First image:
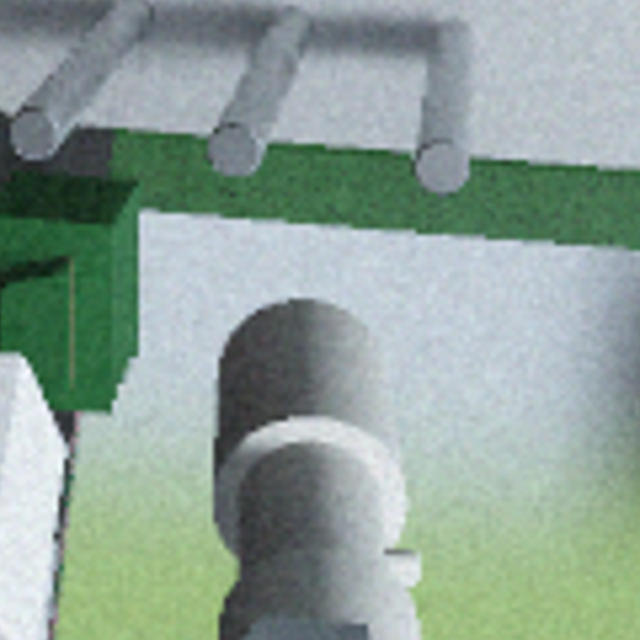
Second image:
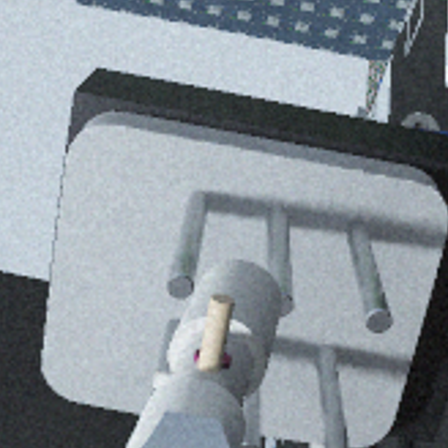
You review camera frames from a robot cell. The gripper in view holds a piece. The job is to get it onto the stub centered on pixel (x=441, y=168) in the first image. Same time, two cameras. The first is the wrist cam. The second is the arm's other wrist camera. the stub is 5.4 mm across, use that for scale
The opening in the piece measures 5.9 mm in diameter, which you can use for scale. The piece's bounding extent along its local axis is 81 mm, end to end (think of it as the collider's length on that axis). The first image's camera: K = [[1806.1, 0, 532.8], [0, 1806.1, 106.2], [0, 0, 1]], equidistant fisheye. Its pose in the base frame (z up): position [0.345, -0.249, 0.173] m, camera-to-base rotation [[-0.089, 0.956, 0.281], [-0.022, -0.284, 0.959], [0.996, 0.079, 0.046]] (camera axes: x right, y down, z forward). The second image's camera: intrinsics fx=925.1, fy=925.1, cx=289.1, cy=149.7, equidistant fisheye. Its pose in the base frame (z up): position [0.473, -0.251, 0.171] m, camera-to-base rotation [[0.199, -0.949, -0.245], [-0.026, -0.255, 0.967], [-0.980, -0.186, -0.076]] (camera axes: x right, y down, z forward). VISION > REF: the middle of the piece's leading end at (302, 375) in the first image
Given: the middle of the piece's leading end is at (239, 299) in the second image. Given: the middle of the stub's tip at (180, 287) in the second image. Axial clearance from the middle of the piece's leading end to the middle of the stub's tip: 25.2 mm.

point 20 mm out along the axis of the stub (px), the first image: (435, 238)
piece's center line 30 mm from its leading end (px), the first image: (312, 553)
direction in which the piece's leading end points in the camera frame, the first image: [-0.14, -0.28, 0.95]
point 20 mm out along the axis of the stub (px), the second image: (170, 333)
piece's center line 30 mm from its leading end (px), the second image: (208, 384)
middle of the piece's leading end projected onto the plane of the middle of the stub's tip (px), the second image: (243, 244)
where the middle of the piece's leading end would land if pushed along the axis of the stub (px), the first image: (326, 270)
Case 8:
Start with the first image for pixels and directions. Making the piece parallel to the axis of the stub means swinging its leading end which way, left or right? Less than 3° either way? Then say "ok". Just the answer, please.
right
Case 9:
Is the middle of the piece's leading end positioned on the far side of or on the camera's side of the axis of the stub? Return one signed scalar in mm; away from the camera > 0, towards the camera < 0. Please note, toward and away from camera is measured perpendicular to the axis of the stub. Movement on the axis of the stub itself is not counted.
12.3
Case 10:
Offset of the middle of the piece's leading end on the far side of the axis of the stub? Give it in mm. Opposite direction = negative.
12.3
